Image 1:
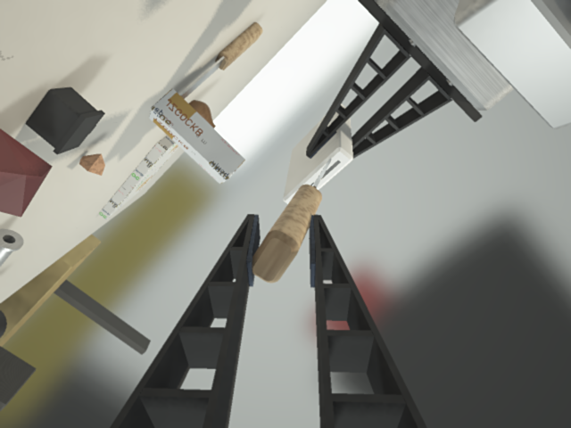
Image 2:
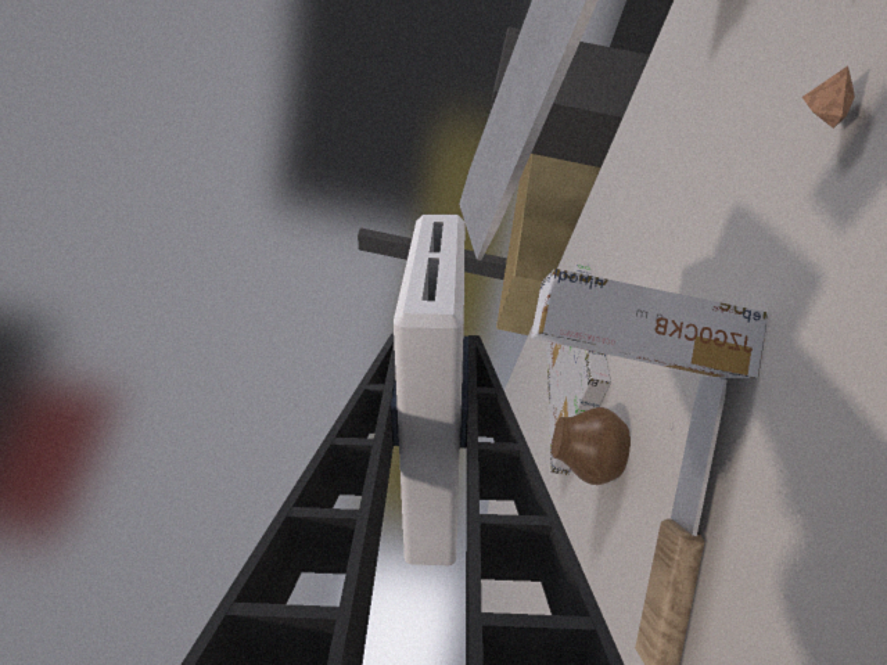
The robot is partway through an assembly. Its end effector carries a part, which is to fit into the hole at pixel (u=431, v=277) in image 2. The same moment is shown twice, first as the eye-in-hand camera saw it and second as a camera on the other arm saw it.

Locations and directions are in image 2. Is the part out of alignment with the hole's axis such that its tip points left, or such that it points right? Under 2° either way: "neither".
Left
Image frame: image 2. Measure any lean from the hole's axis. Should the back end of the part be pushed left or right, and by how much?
Left, 17°
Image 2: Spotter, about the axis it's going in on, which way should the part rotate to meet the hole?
Clockwise
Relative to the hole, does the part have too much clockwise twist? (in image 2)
No.
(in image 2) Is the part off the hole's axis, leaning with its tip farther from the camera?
Yes
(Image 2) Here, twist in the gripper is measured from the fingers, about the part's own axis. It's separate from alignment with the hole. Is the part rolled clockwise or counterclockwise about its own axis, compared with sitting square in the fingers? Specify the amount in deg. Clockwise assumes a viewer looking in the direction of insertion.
Clockwise, 30°
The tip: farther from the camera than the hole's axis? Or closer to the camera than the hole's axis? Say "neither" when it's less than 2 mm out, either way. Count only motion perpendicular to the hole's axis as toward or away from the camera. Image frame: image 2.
Closer
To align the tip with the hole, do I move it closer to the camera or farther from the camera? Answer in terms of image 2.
Farther
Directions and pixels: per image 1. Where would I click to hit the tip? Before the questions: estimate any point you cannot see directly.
(322, 171)
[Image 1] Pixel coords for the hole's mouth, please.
(328, 171)
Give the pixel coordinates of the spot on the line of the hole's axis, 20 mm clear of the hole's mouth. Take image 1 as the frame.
(327, 188)
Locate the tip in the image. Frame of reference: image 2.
(469, 230)
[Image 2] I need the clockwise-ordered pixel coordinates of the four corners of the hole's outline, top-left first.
(428, 257), (439, 257), (435, 301), (421, 300)
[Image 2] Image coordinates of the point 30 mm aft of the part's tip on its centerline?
(529, 80)
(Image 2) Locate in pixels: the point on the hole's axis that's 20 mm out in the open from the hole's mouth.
(431, 187)
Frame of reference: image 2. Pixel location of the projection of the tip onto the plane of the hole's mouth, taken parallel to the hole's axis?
(467, 285)
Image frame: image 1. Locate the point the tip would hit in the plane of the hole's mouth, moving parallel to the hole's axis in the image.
(323, 161)
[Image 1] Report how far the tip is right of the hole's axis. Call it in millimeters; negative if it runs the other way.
-3.7
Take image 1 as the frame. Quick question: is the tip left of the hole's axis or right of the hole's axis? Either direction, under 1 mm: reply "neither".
Left
